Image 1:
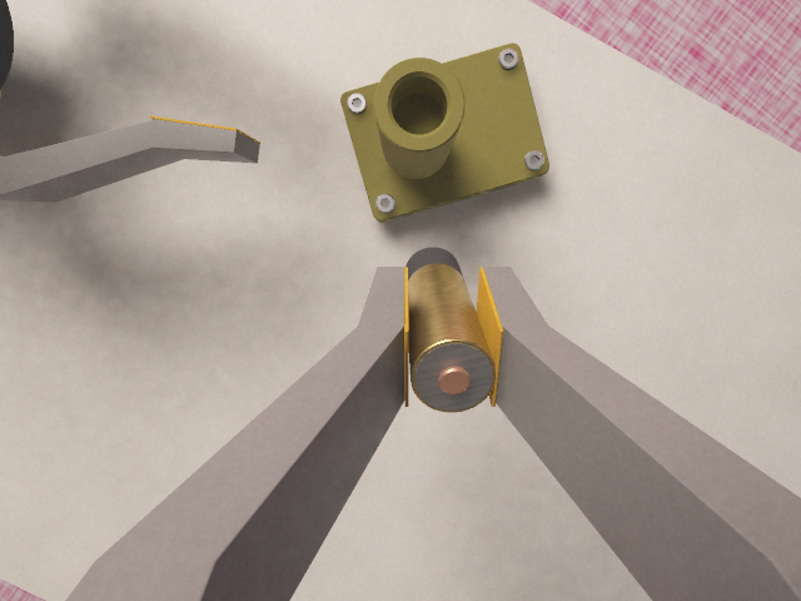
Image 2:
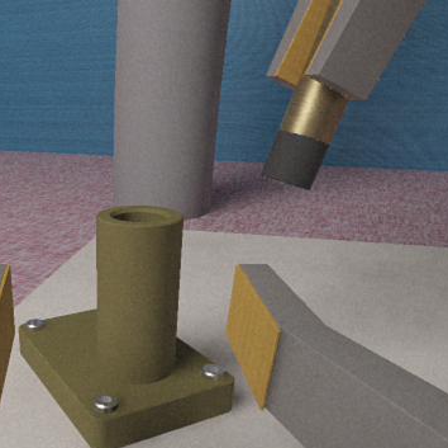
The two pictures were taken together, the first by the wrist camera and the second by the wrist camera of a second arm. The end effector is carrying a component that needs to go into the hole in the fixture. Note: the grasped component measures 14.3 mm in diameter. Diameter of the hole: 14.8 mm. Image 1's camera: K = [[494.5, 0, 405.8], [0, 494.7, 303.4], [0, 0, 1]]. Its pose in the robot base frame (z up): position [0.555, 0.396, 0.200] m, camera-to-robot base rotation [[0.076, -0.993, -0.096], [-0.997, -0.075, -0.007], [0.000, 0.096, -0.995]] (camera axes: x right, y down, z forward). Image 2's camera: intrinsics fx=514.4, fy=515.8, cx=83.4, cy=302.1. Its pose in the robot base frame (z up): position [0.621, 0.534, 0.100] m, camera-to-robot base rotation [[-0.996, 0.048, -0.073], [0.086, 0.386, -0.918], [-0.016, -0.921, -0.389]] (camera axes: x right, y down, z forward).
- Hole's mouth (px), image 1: (419, 104)
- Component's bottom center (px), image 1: (432, 273)
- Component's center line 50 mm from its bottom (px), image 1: (453, 378)
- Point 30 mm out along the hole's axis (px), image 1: (423, 59)
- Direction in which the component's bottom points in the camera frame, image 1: [-0.02, -0.40, 0.91]
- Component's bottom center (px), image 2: (284, 183)
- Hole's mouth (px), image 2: (139, 214)
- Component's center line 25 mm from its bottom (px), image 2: (321, 94)
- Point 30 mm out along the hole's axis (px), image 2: (142, 96)
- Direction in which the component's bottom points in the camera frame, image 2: [-0.29, 0.91, 0.30]
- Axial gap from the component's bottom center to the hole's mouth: 6.0 mm
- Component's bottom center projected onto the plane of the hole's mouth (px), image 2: (281, 204)
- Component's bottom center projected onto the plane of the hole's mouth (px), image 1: (430, 272)

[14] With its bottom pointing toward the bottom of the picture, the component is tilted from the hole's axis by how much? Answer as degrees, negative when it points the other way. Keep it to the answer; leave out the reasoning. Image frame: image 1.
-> -18

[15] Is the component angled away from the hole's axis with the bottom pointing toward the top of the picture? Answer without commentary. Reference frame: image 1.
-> Yes

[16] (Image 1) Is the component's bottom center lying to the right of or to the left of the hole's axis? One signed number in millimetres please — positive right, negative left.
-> 3.2

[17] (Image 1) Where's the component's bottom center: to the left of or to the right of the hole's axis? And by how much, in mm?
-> Right, 3.2 mm

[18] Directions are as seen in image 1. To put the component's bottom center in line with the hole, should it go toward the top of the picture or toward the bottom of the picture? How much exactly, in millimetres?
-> Up, 43.7 mm

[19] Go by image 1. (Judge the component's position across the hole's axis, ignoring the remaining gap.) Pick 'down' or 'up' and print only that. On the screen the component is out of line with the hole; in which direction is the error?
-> down

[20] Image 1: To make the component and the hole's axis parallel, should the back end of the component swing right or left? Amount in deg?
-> Left, 1 degree

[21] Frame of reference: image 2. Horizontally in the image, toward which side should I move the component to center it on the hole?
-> The left.

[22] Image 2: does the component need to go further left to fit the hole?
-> yes

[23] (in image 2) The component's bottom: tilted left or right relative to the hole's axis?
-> Left

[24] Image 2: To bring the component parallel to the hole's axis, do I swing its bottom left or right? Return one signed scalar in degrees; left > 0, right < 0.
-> -16
